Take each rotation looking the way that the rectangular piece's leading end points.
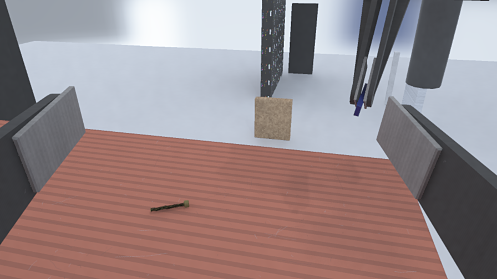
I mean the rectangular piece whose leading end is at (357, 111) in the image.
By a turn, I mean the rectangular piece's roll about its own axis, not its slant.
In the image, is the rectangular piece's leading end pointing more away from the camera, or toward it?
Toward
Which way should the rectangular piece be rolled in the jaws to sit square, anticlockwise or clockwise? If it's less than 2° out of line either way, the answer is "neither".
Clockwise
